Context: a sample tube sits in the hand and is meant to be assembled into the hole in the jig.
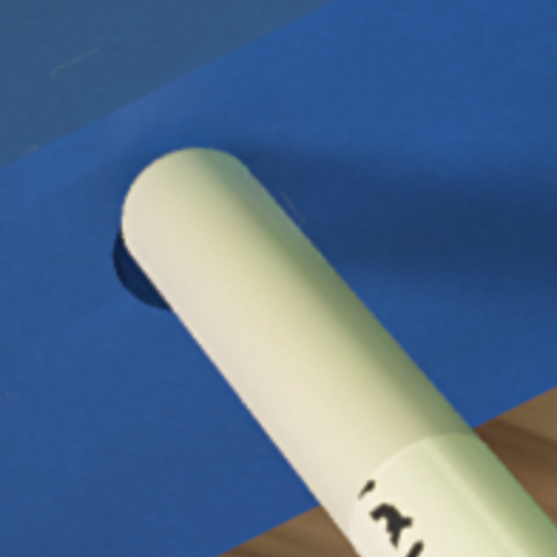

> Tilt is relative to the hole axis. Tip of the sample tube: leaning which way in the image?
Left
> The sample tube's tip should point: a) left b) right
b
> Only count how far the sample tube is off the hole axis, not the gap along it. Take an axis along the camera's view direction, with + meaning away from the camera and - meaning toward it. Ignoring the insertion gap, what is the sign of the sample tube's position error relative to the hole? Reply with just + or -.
-
